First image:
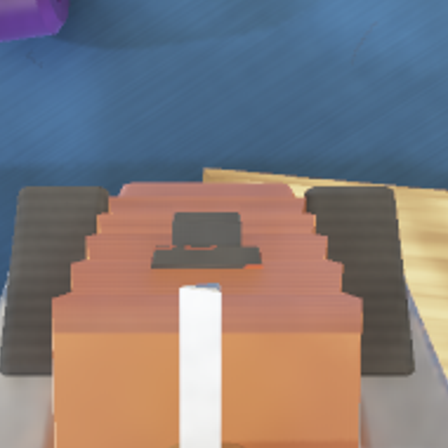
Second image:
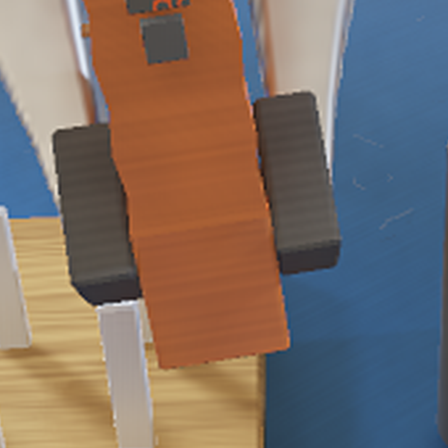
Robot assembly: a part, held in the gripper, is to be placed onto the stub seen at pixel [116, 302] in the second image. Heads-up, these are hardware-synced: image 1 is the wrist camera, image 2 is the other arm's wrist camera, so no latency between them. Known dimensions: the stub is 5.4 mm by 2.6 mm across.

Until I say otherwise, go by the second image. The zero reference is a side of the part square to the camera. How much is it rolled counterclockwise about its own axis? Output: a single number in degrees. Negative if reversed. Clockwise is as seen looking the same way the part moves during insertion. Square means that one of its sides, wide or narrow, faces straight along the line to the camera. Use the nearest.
-2
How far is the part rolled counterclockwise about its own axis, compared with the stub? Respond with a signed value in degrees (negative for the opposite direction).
5
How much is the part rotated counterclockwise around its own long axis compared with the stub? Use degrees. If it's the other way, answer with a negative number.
5
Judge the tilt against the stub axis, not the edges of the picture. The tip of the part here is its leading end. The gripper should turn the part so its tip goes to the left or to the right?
So the tip goes to the left.
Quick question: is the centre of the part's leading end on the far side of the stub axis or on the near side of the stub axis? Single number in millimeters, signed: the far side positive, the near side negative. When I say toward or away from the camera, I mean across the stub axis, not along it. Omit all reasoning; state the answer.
-14
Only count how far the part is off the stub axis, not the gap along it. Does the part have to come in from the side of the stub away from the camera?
No
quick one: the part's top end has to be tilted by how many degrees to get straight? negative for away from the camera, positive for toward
+6°
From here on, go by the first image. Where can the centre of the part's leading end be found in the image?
x=206, y=253
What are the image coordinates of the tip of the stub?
x=350, y=393
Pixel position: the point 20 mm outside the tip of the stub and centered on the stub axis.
x=356, y=434
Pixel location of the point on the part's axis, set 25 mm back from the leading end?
x=206, y=309
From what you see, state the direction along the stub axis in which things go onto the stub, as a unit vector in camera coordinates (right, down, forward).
[0.07, -0.06, 1.00]
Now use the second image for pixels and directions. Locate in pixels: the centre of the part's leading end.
x=222, y=333
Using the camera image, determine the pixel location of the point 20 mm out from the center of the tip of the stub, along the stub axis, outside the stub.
x=97, y=172
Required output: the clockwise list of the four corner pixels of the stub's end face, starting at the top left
x=101, y=299, x=133, y=298, x=132, y=305, x=100, y=306
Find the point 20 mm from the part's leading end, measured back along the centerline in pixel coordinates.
x=195, y=188
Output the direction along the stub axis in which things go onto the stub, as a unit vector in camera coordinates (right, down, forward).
[0.03, 0.82, 0.57]
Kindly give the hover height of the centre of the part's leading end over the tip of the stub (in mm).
3 mm
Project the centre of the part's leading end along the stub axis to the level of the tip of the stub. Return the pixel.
x=224, y=354
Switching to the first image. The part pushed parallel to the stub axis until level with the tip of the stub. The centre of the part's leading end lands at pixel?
x=209, y=251
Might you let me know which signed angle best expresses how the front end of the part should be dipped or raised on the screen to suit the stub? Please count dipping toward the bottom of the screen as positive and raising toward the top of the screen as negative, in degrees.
+6°
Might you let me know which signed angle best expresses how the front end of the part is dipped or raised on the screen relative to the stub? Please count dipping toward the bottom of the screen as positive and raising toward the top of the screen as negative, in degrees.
-6°
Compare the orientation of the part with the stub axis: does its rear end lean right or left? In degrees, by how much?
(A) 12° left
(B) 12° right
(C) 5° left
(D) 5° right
D
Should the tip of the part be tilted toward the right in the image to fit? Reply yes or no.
yes
